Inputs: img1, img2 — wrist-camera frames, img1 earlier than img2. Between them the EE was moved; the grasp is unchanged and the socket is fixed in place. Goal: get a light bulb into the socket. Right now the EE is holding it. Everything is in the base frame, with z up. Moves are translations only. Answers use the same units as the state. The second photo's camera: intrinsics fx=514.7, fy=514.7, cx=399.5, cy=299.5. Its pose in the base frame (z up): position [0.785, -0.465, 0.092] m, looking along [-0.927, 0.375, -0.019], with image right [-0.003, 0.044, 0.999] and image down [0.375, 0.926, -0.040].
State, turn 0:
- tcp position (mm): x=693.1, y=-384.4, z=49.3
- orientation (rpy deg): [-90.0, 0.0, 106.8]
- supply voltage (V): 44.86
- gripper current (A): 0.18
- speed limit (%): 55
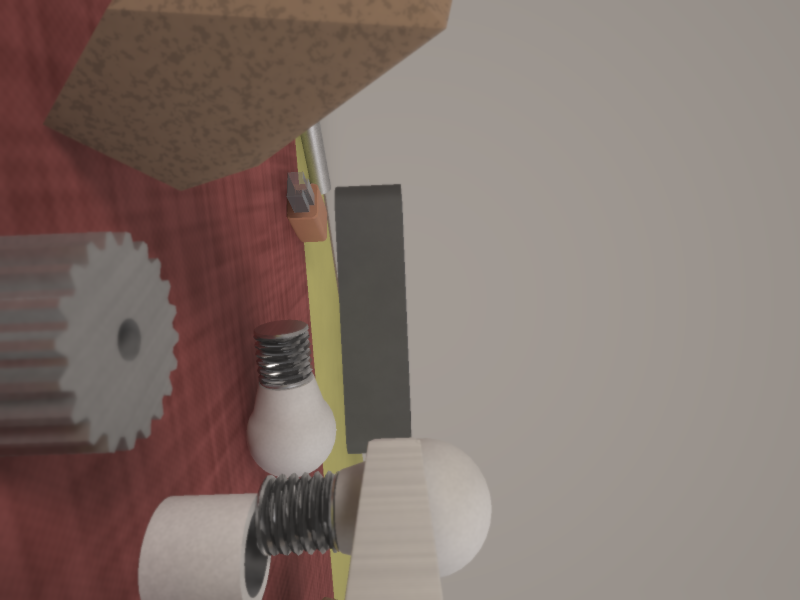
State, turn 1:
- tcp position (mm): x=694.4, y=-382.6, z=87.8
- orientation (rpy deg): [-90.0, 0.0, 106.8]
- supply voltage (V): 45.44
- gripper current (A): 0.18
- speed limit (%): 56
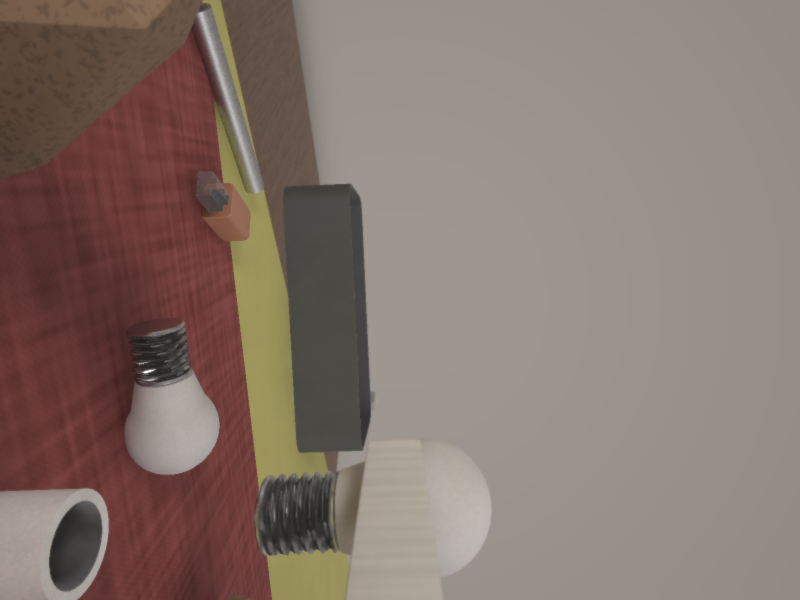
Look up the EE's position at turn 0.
x=693.1, y=-384.4, z=49.3
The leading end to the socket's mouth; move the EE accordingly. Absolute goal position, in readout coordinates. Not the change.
x=700.0, y=-381.5, z=48.7
